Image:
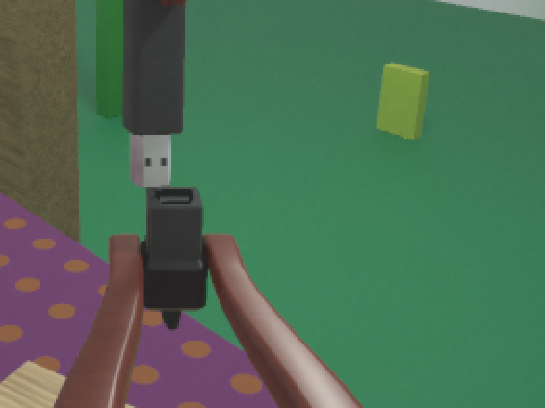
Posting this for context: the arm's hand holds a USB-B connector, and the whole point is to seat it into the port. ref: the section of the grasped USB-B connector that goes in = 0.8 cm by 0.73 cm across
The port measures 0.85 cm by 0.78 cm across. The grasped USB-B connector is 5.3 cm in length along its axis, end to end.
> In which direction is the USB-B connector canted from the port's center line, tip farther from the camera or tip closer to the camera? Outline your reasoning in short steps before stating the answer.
If it were straight, the USB-B connector would be seen about 66° from end-on
It's seen about 76° from end-on
Its back end leans 76 - 66 = 10° farther from the camera, so its tip points closer to the camera
Answer: closer
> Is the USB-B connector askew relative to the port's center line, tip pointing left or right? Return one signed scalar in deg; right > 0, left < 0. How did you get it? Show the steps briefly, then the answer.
Tip at (151, 183)
30 mm back along its center line: (153, 47)
If it were straight, that would be at (153, 52)
The difference has a component of 1.0 px left
At about 4.74 px/mm, that's 1.0 / 4.74 = 0.2 mm
Its back end leans asin(0.2 / 30) = 0° that way
Answer: 0
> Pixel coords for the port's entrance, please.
(174, 196)
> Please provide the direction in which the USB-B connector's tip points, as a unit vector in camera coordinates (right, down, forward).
[0.01, 0.98, 0.18]
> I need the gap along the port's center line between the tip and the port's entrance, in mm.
3.1 mm
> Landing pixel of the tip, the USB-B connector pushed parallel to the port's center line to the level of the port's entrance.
(151, 196)
